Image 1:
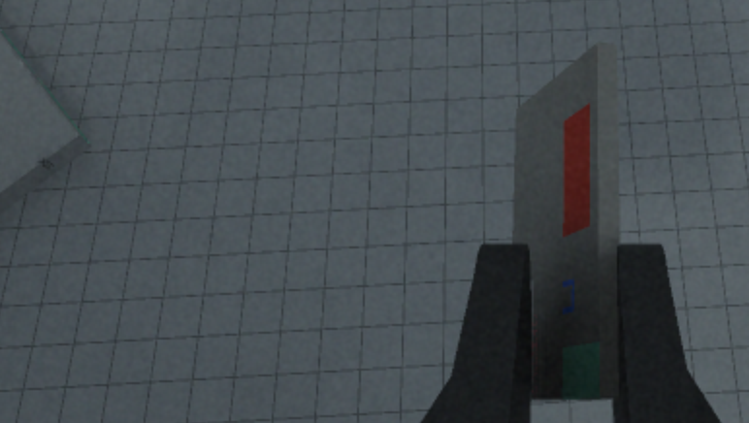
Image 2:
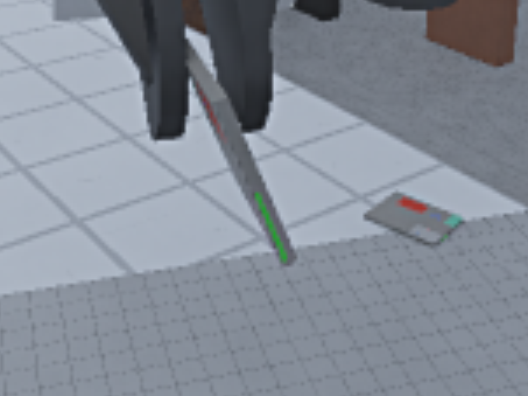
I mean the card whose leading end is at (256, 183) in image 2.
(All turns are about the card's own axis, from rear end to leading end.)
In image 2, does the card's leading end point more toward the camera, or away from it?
Toward
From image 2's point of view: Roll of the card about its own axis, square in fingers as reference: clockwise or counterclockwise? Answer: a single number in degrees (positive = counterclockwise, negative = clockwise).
22
